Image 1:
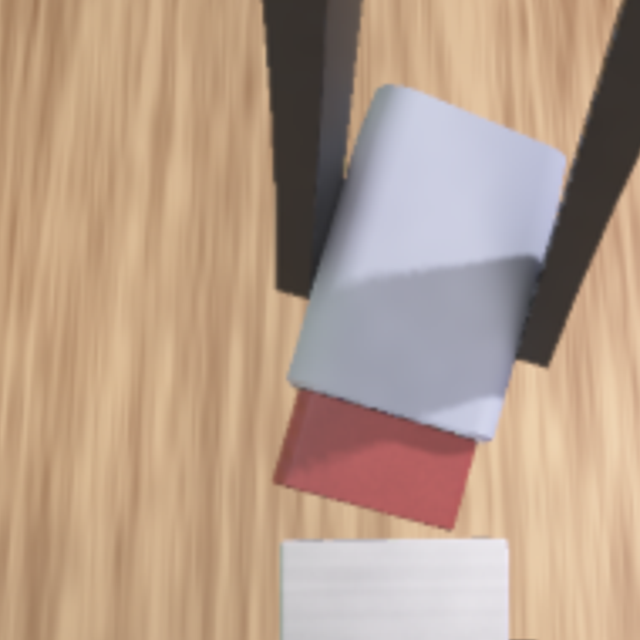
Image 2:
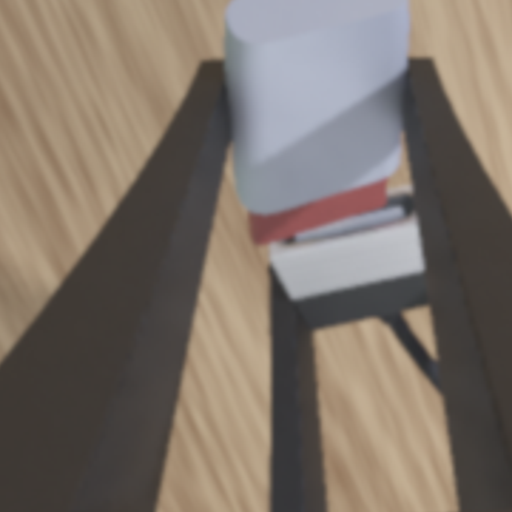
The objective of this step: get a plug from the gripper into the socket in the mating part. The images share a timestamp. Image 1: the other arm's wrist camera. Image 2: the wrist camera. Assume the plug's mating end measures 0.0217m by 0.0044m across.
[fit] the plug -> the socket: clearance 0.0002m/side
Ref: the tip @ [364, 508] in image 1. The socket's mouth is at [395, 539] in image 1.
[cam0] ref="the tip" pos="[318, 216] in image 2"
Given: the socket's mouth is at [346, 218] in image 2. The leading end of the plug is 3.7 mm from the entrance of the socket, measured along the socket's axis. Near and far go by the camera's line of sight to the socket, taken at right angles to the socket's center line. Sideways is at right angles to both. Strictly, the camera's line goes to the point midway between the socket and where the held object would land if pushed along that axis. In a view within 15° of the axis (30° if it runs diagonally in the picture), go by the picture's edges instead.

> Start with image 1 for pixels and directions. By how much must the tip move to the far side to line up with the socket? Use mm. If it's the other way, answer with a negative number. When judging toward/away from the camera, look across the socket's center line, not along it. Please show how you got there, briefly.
Image 1: tip at [364, 508], socket at [395, 539]
Image 2: tip at [318, 216], socket at [346, 218]
Let g be the gap along the axis, d the offset away from image 1's camera, and s the offset to the right in image 1
s ≈ -3.6 mm
In image 1 it looks 3.6 mm out along the axis: 1.0 g + 0.01 d = 3.6
In image 2 it looks 2.3 mm out along the axis: 0.61 g + 0.76 d - 0.23 s = 2.3
Solving: g = 3.6 mm, d = -1.0 mm
So: 1.0
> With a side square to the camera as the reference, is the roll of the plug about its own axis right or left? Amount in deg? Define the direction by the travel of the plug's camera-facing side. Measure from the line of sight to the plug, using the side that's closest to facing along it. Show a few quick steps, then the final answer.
Across its tip, its midline runs from [272, 483] to [450, 531]
Square to the camera, that would run from [270, 482] to [455, 532]
So it's rolled about 16° right
So: Right, 16 degrees
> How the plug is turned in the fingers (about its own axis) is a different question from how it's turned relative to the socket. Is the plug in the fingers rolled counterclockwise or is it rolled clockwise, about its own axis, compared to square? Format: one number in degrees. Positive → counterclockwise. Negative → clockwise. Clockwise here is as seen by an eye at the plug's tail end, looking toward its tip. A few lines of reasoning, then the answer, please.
Across its tip, its midline runs from [272, 483] to [450, 531]
Square in the fingers, that would run from [271, 482] to [455, 532]
So it's rolled about 19° counterclockwise
So: 19
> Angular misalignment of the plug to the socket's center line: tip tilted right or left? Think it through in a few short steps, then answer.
Tip at [364, 508]
30 mm back along its center line: [434, 260]
If it were straight, that would be at [364, 250]
The difference has a component of 70.1 px right
At about 8.68 px/mm, that's 70.1 / 8.68 = 8.1 mm
Its tail end leans asin(8.1 / 30) = 16° that way, so its tip points left
So: Left
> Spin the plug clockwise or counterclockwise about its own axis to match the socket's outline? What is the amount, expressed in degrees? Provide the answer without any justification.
Clockwise, 18 degrees
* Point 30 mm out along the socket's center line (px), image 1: [395, 283]
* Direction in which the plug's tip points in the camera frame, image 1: [-0.26, 0.96, -0.07]
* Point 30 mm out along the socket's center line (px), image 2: [292, 98]
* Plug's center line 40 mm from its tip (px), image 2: [318, 37]
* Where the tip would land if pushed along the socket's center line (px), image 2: [325, 229]
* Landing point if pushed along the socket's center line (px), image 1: [364, 539]
